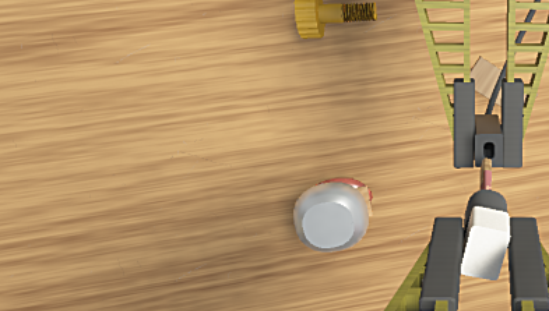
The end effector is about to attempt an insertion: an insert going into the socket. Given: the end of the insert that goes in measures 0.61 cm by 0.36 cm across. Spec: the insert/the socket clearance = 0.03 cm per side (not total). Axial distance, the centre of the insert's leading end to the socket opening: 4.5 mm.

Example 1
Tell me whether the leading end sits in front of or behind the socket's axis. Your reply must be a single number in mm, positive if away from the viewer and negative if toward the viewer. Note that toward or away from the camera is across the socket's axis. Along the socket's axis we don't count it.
4.1
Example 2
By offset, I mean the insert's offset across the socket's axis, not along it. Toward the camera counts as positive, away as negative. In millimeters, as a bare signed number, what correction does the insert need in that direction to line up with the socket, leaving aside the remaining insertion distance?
4.1
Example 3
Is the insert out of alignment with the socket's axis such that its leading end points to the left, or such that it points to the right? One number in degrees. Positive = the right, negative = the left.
3
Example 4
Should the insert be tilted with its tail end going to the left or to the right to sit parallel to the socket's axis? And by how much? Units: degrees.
3° right
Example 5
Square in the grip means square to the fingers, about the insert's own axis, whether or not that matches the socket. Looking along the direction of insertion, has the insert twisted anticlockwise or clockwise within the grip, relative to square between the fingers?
clockwise
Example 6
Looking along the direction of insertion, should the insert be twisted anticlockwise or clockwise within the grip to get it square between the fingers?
anticlockwise
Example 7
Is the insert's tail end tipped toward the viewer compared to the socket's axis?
No
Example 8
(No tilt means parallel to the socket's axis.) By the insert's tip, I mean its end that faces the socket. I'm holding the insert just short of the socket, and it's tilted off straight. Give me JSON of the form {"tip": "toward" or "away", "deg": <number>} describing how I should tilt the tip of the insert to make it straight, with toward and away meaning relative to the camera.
{"tip": "away", "deg": 5}
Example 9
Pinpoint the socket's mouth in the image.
(488, 150)
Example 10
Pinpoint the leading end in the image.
(485, 165)
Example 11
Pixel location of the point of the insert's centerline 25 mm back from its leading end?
(485, 198)
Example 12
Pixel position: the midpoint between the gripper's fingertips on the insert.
(485, 231)
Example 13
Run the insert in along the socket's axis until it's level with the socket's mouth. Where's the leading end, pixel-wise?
(485, 161)
